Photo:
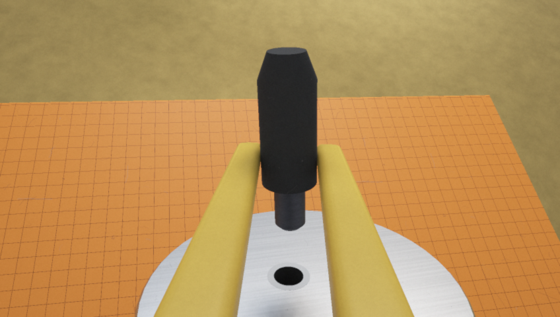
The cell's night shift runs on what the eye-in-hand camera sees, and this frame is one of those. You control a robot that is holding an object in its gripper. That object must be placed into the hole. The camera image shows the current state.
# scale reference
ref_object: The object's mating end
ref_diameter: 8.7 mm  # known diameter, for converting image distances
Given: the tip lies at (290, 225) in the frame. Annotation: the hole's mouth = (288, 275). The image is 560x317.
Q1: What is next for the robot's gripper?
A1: Tilt the object's rear end 2.4° right, pivoting on its tip. Then slide it straight in.
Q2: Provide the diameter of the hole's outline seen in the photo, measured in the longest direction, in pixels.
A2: 30
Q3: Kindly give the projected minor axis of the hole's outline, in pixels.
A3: 19
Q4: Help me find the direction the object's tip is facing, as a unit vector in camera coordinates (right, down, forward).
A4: [0.03, 0.92, 0.40]
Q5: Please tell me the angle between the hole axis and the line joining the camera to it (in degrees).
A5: 51.1
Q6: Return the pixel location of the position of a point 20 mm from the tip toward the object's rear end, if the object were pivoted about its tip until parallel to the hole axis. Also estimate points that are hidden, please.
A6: (292, 161)
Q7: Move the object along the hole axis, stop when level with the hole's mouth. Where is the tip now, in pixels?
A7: (288, 275)
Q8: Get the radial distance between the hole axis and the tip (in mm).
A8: 0.1
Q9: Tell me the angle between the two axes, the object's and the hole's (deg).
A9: 2.7
